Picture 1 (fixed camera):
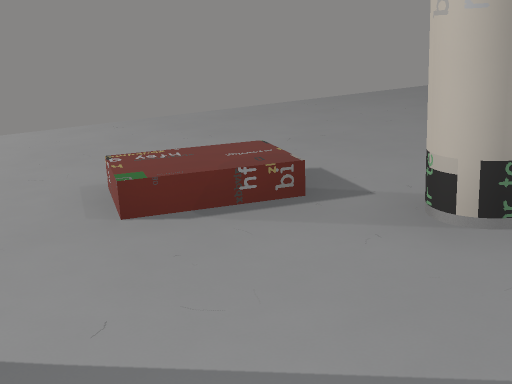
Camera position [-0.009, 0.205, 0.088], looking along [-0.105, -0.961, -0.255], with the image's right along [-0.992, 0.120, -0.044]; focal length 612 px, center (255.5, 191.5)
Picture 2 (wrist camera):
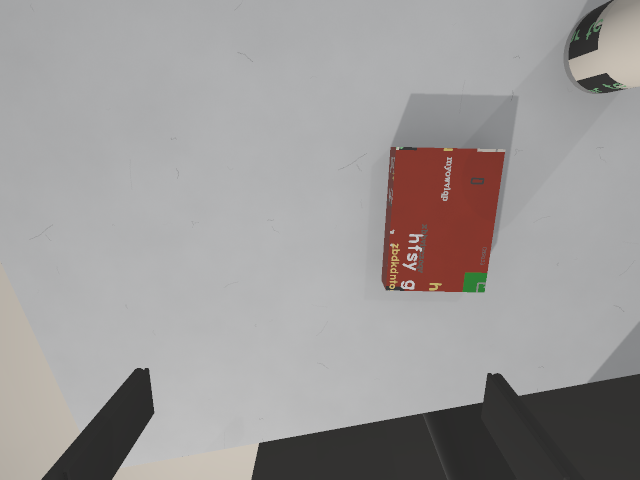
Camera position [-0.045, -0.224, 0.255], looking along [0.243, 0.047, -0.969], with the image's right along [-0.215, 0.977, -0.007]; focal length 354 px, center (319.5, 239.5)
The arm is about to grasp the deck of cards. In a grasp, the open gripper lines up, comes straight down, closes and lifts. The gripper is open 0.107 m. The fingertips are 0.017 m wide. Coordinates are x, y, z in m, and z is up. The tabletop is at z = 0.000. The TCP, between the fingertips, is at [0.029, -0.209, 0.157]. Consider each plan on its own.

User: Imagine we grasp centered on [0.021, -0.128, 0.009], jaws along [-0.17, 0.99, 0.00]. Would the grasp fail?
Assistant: No.

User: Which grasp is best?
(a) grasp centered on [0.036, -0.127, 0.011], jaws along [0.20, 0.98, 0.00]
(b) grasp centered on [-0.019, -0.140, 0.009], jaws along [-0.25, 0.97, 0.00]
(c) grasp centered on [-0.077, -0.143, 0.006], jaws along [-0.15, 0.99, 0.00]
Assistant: (b)

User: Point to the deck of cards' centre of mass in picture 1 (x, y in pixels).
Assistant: [200, 174]

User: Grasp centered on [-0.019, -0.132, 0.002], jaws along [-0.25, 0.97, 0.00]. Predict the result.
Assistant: It's held firmly, and lifts cleanly.

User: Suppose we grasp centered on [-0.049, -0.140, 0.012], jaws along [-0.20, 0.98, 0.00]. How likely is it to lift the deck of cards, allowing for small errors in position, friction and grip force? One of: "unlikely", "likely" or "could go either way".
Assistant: likely

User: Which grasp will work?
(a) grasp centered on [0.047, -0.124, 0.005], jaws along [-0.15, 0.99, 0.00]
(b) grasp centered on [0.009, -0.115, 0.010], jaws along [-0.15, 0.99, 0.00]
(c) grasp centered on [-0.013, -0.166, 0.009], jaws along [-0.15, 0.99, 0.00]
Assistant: (b)

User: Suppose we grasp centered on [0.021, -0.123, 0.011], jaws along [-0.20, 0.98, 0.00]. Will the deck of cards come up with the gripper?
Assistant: Yes
